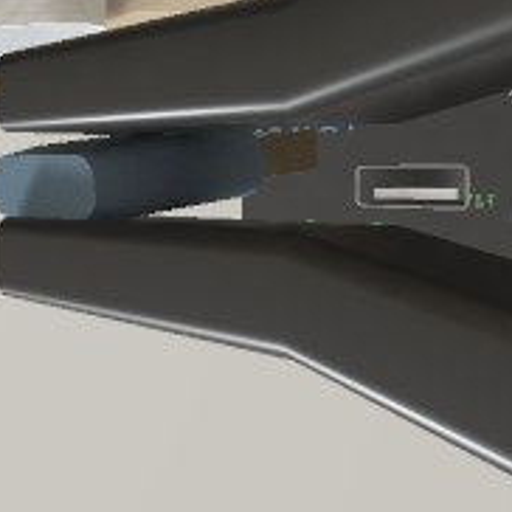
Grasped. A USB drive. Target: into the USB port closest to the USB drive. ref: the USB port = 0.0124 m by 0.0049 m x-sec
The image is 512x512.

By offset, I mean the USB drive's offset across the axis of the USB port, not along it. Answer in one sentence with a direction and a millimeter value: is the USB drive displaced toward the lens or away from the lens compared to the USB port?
It is displaced 1.6 mm away from the lens.
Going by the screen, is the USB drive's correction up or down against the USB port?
The correction is down on the screen.
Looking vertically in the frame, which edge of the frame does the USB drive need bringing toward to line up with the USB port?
The bottom edge
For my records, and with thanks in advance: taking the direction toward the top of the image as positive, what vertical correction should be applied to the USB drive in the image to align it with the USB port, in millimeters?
-4.4 mm
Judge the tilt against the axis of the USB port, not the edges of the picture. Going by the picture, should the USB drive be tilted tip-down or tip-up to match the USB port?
tip-down
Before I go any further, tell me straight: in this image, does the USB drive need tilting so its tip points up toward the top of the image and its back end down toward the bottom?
No
